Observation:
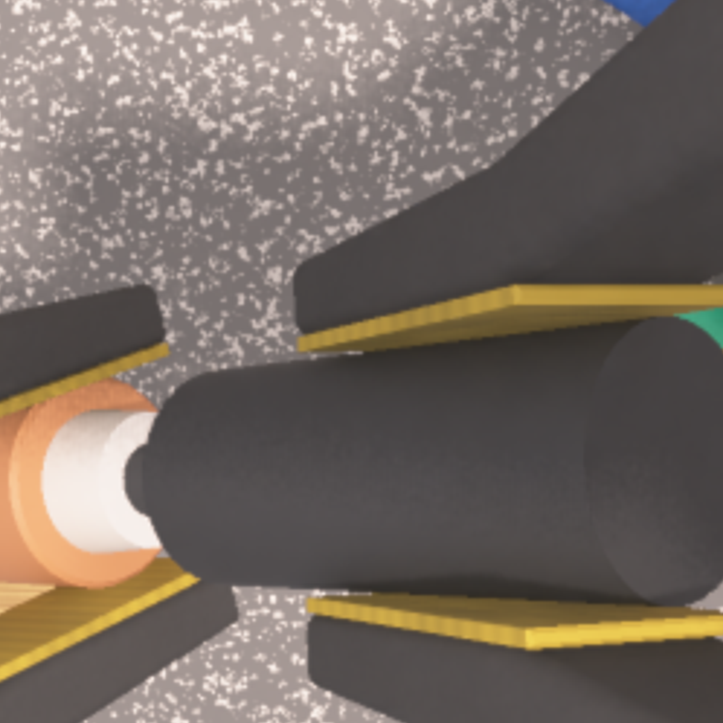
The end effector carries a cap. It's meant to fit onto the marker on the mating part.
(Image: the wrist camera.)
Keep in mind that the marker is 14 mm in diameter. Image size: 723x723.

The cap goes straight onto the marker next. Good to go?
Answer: Yes. It's lined up and straight, so push it straight on.
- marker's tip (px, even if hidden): (189, 478)
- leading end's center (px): (224, 477)
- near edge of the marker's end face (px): (171, 479)
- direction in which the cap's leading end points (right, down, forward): [-0.58, 0.03, 0.82]
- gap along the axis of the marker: 0.005 m
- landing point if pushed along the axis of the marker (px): (185, 478)
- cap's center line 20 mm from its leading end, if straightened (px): (397, 471)
